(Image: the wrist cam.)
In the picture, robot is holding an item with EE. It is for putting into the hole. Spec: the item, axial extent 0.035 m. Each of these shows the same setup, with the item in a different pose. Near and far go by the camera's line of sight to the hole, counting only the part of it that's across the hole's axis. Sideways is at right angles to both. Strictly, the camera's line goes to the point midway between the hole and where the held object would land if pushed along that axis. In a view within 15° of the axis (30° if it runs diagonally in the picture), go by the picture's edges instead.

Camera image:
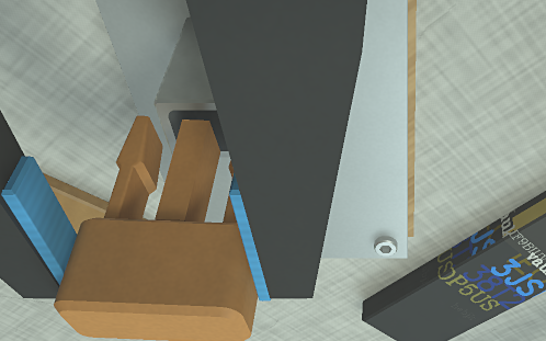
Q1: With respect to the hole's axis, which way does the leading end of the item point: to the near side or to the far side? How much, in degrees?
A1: 9.8 degrees to the near side

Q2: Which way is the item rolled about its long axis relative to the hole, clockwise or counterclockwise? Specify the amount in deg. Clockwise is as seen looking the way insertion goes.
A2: 0.4 degrees clockwise

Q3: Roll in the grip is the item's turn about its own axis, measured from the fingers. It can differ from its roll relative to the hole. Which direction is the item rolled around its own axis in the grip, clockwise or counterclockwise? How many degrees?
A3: 0.2 degrees clockwise

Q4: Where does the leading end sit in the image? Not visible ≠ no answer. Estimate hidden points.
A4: (202, 134)

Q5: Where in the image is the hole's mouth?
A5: (241, 131)

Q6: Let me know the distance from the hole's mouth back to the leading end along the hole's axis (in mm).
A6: 1

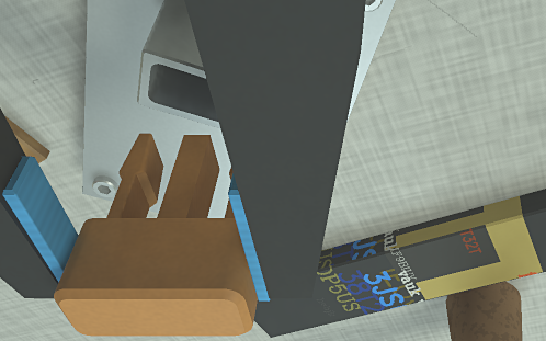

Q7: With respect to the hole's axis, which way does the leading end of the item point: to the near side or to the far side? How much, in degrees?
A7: 0.0 degrees

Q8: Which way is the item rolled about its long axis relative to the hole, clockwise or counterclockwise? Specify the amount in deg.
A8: 21.8 degrees counterclockwise

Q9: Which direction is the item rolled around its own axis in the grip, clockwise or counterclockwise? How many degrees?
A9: 0.0 degrees

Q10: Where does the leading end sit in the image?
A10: (202, 150)

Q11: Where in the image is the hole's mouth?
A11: (215, 102)

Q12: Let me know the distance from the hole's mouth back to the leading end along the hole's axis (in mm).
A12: 11

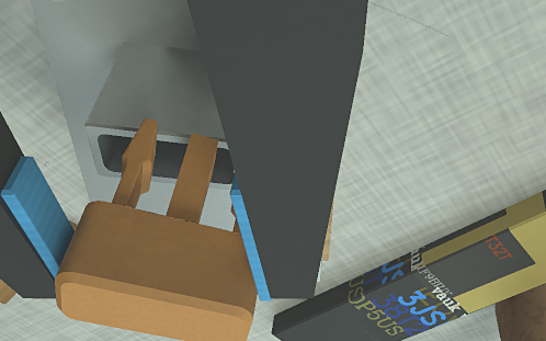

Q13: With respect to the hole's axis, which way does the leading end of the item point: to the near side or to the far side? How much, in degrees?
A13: 0.0 degrees

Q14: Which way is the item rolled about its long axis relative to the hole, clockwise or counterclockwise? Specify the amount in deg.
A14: 11.5 degrees clockwise

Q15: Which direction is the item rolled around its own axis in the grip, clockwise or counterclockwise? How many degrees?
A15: 20.2 degrees clockwise

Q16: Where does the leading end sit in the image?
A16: (203, 151)

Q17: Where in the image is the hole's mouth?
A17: (168, 160)

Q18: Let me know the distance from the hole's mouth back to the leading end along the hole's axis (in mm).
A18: 2

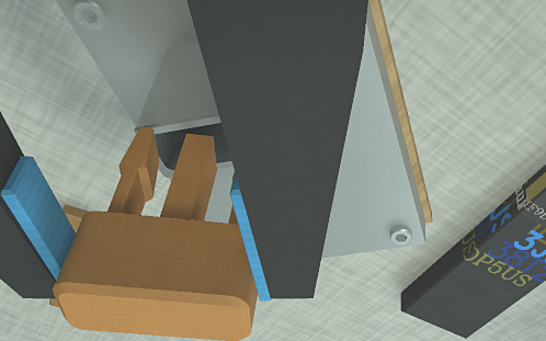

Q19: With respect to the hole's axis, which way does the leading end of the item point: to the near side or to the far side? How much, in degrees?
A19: 0.0 degrees

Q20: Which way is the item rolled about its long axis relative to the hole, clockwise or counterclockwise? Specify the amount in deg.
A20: 19.4 degrees clockwise

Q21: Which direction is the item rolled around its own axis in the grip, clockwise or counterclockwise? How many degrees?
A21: 7.9 degrees clockwise

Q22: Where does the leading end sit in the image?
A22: (202, 150)

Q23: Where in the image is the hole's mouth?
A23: (216, 144)

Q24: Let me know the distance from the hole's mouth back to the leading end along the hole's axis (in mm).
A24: 5
